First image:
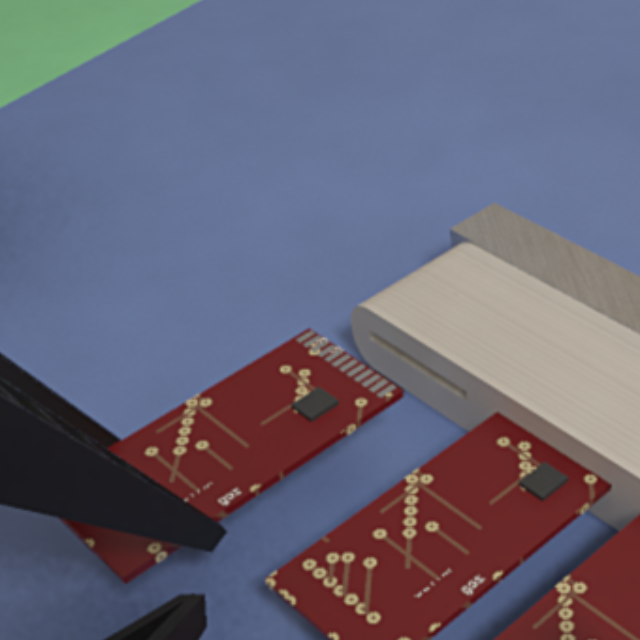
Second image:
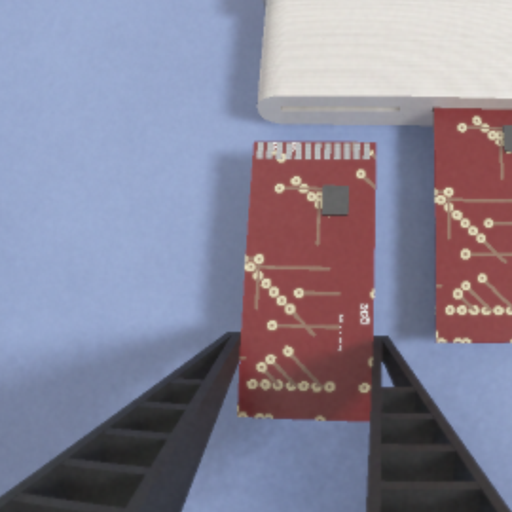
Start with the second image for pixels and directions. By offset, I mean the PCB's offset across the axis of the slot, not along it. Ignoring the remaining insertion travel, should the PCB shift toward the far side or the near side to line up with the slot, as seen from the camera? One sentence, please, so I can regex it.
It should shift toward the far side.
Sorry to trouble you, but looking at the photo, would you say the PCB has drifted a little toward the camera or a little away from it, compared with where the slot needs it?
toward
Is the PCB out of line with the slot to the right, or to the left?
left
